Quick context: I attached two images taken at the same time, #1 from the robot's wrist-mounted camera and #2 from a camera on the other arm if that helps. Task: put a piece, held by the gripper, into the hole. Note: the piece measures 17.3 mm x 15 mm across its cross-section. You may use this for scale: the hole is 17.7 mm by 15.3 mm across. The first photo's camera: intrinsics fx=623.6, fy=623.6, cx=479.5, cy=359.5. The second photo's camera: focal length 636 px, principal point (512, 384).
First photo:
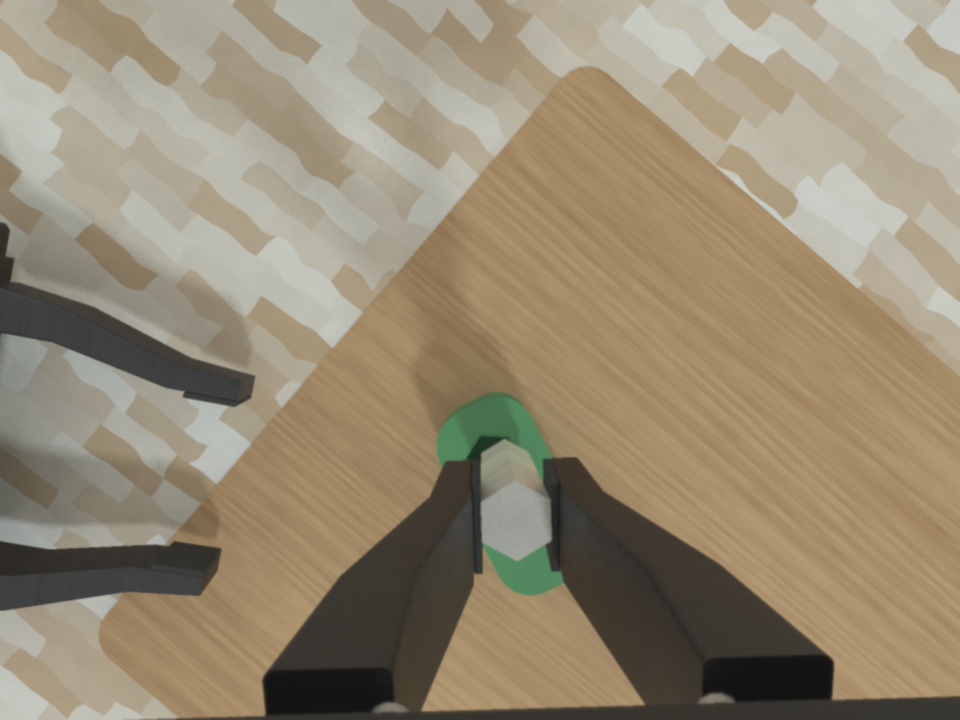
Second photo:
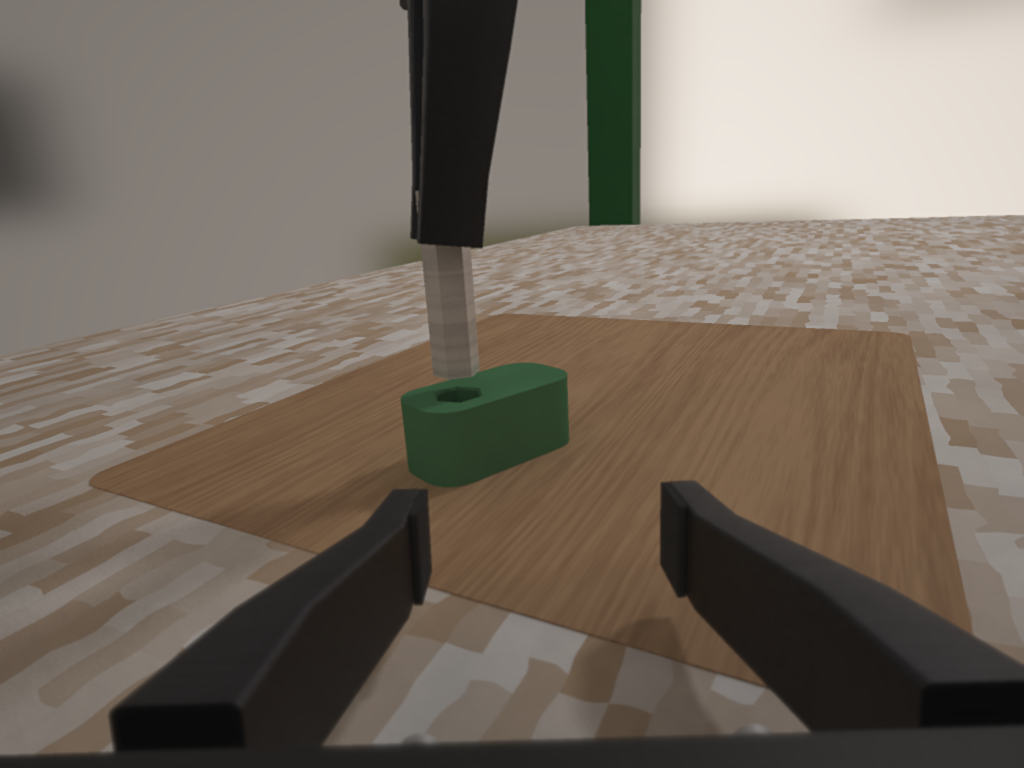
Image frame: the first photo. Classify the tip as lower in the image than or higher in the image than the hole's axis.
lower
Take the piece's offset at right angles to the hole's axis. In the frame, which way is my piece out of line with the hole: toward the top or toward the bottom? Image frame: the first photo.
bottom
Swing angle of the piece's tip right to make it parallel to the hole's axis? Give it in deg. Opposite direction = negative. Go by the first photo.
0
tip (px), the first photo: (505, 466)
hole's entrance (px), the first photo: (492, 460)
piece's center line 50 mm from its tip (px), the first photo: (512, 504)
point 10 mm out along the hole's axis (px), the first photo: (493, 465)
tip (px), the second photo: (456, 372)
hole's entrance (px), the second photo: (457, 394)
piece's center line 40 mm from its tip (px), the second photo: (447, 263)
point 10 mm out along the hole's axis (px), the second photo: (455, 368)
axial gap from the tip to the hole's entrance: 0.0071 m
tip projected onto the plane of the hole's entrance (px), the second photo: (458, 391)
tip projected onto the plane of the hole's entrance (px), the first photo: (504, 462)
